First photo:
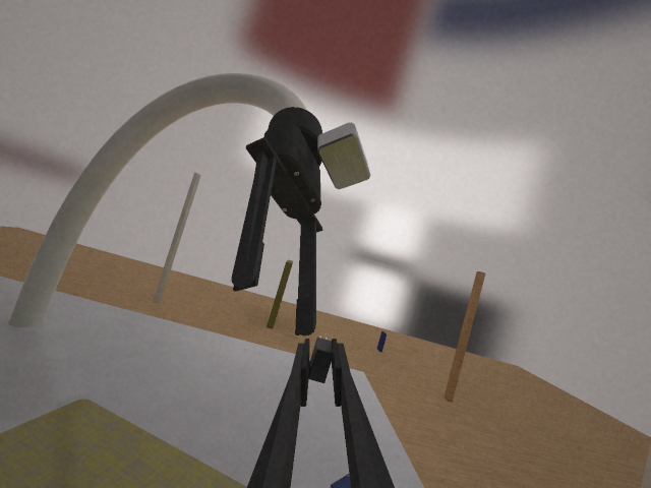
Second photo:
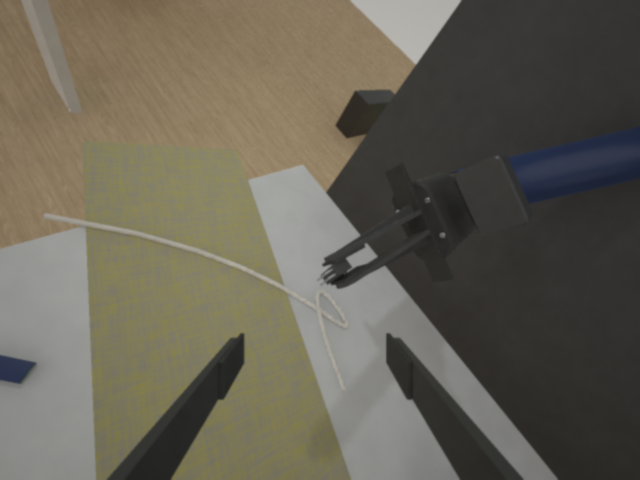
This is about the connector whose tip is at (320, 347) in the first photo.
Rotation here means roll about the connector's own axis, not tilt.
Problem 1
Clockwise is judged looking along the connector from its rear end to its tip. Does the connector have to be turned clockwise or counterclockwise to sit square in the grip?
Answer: counterclockwise
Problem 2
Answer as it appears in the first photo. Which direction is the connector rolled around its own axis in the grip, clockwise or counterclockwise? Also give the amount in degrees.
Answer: 16 degrees clockwise
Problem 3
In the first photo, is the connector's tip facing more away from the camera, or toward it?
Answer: away
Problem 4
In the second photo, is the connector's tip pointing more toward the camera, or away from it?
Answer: toward
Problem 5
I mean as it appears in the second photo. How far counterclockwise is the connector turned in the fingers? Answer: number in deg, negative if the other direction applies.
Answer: 16
